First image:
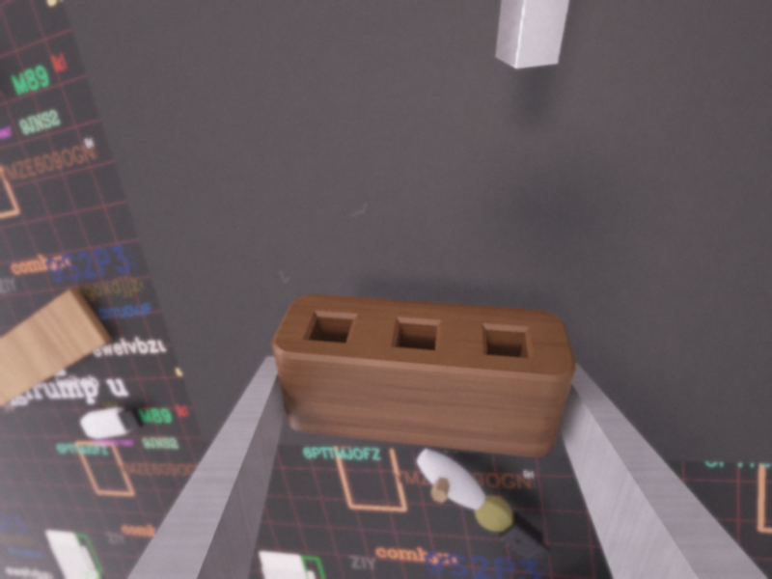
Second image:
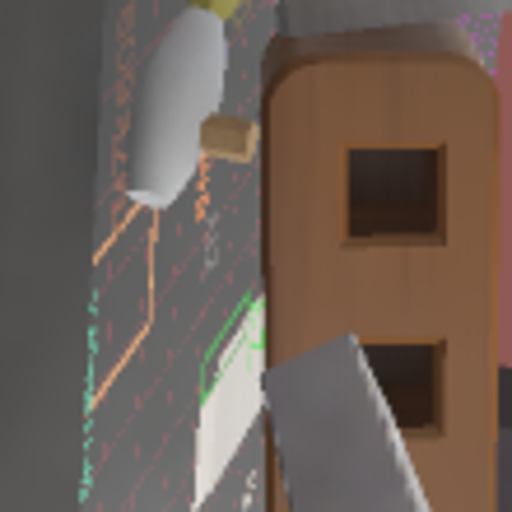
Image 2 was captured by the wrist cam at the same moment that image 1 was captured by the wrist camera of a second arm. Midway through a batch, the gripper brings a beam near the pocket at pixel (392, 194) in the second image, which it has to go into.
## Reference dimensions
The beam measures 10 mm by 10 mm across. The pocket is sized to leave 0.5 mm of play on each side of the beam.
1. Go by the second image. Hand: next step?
Tilt the beam's back end 4.1 degrees left, pivoting on its tip. Roll it 24.4 degrees clockwise, as seen from its back end. Move the beam 9.9 mm right and 4.3 mm up in the image. Then slide it straight in.
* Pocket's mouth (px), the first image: (506, 340)
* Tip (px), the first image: (526, 59)
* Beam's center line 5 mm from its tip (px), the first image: (529, 33)
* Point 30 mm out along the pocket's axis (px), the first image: (522, 247)
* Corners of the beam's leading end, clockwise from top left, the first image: (494, 56), (535, 51), (559, 63), (516, 68)
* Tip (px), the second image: (325, 397)
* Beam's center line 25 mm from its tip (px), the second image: (353, 485)
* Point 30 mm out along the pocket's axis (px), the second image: (406, 253)
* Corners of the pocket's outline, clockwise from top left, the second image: (347, 151), (437, 150), (436, 237), (348, 238)
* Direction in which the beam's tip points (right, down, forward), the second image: [-0.08, -0.27, 0.96]
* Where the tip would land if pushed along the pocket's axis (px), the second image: (312, 228)
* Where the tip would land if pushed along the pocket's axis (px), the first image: (490, 316)
